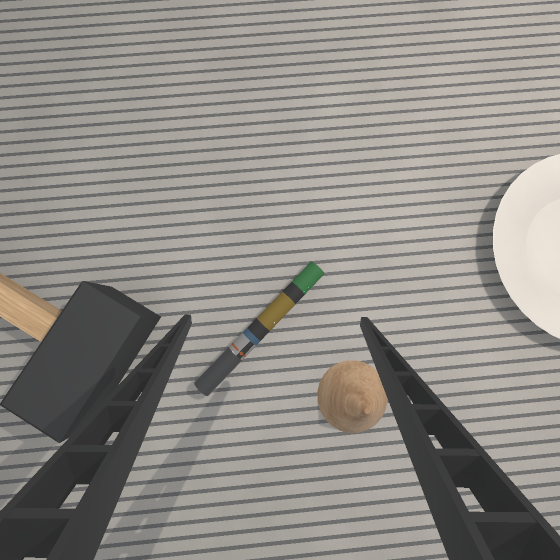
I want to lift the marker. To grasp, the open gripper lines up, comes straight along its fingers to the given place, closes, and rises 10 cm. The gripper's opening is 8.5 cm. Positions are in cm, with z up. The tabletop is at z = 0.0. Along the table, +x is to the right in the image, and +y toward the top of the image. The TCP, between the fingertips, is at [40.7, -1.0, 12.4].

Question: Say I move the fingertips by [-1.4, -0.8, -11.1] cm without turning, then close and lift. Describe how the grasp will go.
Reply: It slips out of the fingers as they lift.

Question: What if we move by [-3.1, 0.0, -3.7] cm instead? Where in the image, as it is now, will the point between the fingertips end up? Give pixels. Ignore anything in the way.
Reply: [225, 320]

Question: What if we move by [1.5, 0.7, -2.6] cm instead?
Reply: [302, 308]

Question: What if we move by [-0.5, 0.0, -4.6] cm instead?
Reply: [268, 320]

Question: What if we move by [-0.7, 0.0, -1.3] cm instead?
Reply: [262, 320]

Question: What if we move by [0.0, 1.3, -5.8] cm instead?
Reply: [276, 301]

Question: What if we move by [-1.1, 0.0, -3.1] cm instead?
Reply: [258, 320]

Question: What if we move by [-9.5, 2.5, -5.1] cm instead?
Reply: [132, 282]

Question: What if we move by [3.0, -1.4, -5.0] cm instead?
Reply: [322, 341]
